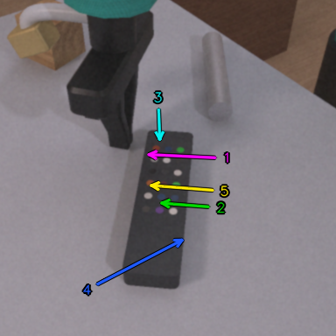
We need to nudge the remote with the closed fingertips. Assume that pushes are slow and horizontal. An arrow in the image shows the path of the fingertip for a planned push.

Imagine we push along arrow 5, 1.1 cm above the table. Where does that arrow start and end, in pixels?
From [212, 190] to [151, 185]

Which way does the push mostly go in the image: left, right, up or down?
left

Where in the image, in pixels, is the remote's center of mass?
[161, 200]

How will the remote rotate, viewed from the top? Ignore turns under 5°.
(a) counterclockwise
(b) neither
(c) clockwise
a
